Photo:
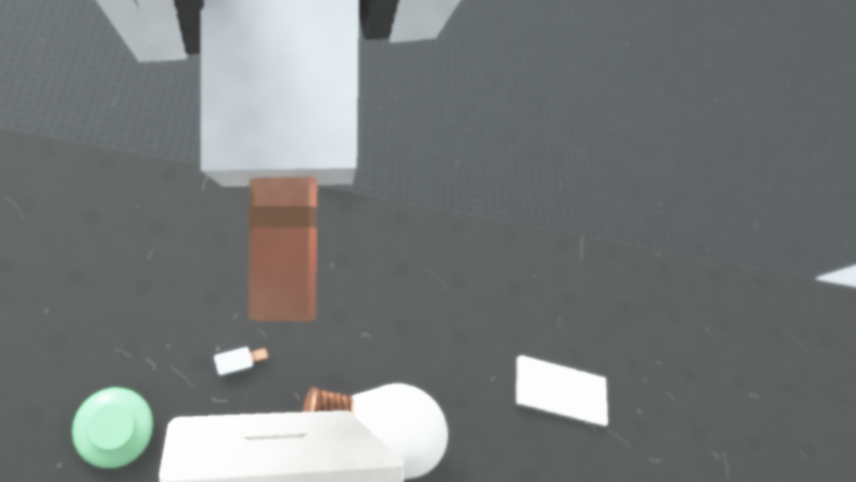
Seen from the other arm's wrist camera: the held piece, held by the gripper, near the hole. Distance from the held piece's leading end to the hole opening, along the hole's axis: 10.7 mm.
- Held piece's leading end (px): (281, 320)
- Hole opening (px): (274, 436)
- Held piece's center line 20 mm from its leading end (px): (282, 78)
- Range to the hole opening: 4.6 cm
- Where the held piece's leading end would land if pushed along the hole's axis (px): (280, 446)
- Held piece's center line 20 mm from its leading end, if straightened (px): (282, 78)
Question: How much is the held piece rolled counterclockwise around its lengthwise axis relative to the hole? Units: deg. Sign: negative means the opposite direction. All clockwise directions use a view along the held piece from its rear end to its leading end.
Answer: -16
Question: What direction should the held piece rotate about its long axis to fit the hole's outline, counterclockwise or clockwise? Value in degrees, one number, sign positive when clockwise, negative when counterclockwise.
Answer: -16
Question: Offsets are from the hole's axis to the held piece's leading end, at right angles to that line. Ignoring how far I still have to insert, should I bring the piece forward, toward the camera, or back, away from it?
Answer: I should bring it back.
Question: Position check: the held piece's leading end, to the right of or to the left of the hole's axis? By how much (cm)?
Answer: Right, 0.06 cm
